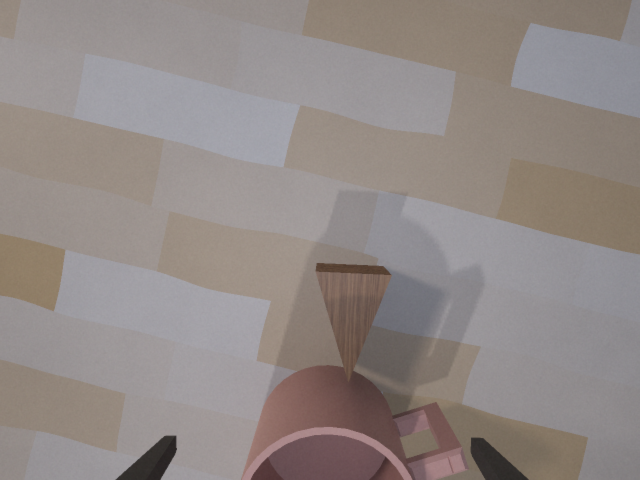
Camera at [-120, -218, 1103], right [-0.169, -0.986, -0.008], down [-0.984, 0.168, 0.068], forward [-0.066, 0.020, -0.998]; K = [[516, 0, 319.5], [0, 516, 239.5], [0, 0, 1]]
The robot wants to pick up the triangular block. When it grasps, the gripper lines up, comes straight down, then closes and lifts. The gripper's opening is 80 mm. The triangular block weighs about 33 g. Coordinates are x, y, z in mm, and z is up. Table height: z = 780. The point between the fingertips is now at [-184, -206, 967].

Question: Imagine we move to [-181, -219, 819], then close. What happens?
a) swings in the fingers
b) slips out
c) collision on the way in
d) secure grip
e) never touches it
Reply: d

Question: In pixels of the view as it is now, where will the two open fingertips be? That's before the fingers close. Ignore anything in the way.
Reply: [273, 310] and [417, 311]

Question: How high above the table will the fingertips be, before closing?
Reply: 39 mm

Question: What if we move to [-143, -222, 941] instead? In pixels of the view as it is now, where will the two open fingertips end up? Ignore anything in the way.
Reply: [225, 273] and [478, 274]

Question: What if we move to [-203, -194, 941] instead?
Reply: [170, 466] and [417, 468]
